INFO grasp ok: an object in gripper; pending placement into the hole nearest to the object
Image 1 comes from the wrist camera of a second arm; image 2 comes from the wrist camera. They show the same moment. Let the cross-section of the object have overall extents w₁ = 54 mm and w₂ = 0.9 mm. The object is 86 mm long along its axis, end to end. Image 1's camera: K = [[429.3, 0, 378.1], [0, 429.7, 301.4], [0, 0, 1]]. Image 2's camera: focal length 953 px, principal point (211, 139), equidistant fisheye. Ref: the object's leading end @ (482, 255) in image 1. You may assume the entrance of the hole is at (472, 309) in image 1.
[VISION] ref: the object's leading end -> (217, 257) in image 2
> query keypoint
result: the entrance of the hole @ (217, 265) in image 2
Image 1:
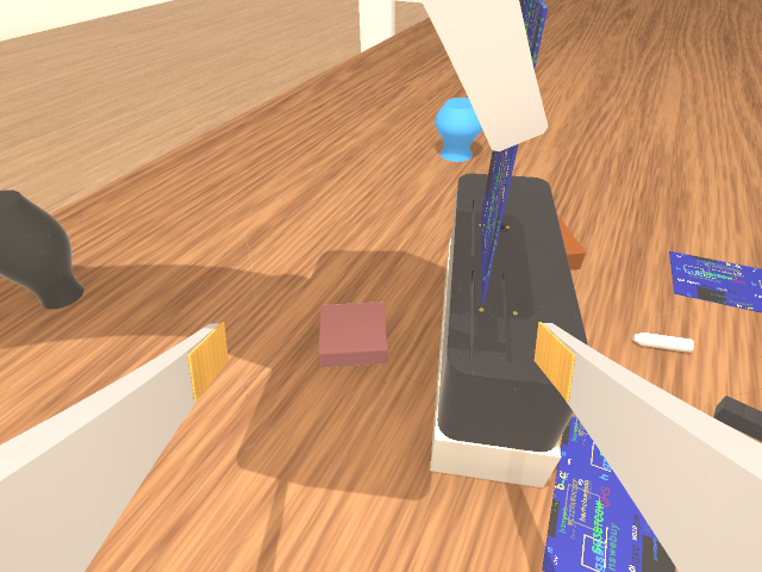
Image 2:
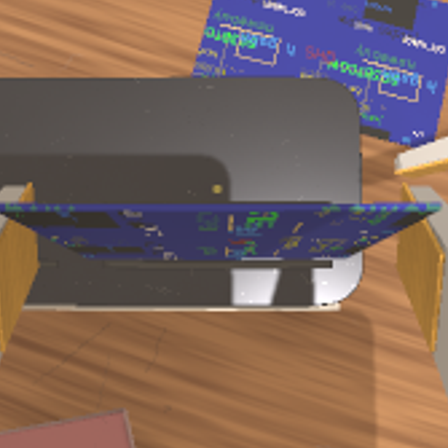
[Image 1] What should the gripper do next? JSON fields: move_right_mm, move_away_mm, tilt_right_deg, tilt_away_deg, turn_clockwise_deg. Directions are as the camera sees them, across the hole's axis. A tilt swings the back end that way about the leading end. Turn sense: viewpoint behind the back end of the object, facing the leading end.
{"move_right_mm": 0.2, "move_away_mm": 0.0, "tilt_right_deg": 0, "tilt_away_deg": 0, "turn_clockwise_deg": 0}

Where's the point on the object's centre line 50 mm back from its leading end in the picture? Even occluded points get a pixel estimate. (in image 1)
(506, 127)

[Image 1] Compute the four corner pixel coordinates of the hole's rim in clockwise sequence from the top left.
(471, 271), (474, 271), (473, 355), (470, 355)

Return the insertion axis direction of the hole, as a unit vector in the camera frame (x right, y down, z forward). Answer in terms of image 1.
[0.02, 0.72, 0.70]

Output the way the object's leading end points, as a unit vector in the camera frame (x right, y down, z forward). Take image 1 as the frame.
[0.02, 0.72, 0.70]

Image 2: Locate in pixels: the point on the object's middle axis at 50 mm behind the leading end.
(217, 235)

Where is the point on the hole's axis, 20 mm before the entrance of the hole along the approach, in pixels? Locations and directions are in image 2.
(217, 259)

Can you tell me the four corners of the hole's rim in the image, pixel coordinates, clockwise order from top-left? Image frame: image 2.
(108, 261), (326, 261), (326, 267), (108, 267)

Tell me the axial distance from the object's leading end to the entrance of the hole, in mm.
30.0 mm

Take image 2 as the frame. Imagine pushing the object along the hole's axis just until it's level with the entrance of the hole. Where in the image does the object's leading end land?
(217, 265)

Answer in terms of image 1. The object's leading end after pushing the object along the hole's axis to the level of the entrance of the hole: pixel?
(472, 309)
